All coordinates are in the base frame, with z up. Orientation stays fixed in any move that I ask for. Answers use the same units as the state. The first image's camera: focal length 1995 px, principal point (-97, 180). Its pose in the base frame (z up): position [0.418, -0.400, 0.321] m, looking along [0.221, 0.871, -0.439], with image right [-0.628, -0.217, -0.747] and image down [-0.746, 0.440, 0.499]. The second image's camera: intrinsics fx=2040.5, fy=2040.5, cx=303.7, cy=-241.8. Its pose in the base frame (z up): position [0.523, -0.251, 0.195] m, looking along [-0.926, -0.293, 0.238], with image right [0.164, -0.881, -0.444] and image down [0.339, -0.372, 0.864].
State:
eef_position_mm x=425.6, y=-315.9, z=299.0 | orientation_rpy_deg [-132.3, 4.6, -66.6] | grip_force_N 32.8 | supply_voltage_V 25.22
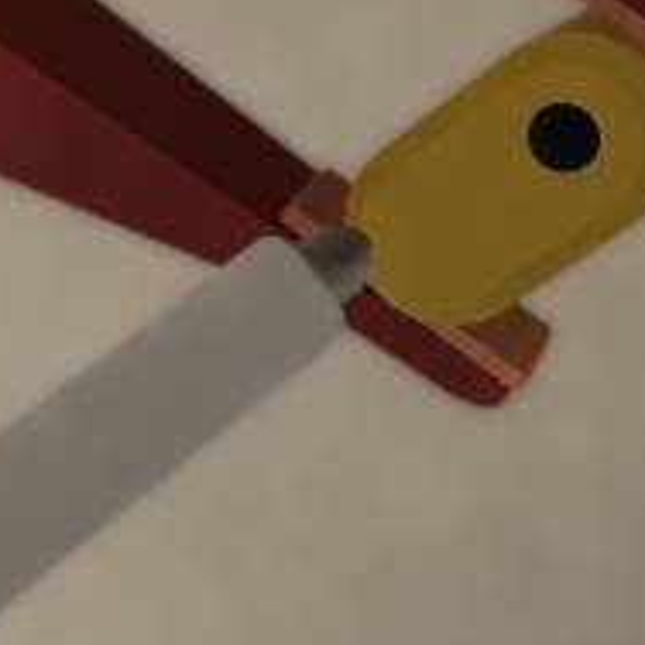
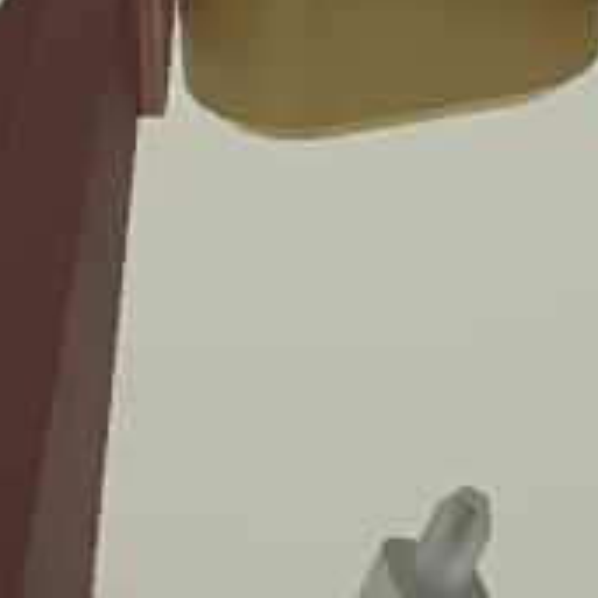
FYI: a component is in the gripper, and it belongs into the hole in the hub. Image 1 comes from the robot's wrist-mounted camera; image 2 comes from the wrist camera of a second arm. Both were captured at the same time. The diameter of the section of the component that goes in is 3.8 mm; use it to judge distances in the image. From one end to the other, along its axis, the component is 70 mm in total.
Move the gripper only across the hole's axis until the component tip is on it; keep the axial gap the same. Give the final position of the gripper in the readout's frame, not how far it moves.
x=423.6, y=-317.3, z=298.3
